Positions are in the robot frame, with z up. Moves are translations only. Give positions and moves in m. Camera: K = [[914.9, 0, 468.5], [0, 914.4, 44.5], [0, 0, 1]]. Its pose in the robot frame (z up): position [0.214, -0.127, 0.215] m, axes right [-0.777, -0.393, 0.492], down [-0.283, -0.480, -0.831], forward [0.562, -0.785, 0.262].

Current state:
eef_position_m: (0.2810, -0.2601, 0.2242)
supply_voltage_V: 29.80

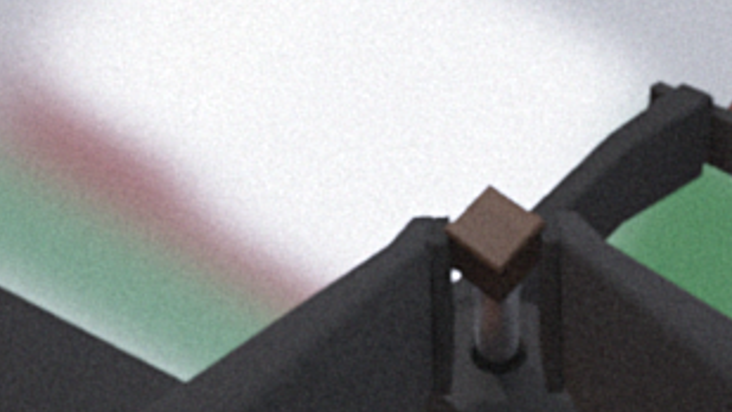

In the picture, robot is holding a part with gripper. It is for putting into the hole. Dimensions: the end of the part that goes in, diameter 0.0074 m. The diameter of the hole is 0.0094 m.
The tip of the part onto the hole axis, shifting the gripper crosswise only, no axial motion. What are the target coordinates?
(0.2809, -0.2601, 0.2242)
